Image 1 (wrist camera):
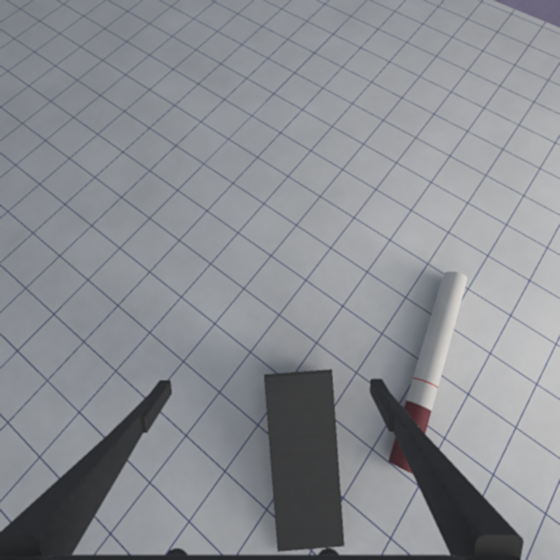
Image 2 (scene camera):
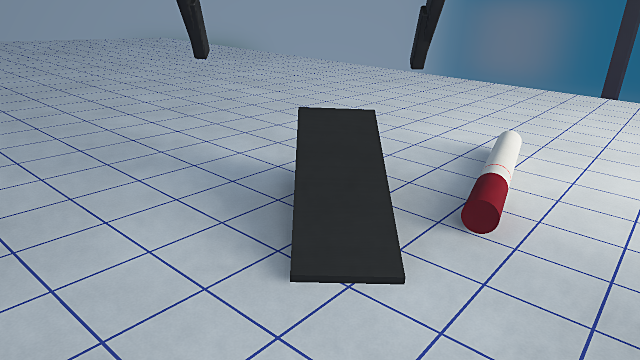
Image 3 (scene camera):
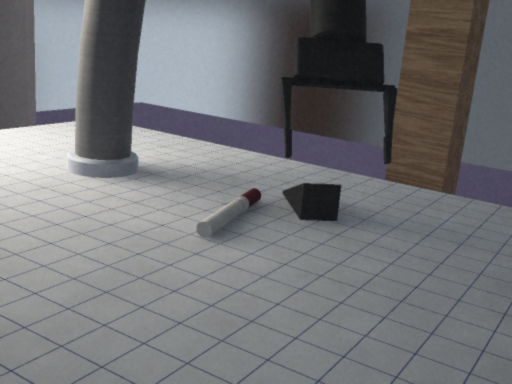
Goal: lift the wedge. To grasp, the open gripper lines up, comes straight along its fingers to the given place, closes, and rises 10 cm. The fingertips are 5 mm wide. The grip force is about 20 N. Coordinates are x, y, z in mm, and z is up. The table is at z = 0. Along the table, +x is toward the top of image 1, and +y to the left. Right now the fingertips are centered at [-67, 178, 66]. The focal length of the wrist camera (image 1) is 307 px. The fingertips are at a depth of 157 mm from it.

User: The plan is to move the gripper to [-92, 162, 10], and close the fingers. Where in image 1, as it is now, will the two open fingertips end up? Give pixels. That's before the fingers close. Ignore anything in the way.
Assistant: [221, 425] and [374, 424]

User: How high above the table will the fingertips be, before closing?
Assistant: 10 mm

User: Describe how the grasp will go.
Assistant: It's held firmly, and lifts cleanly.
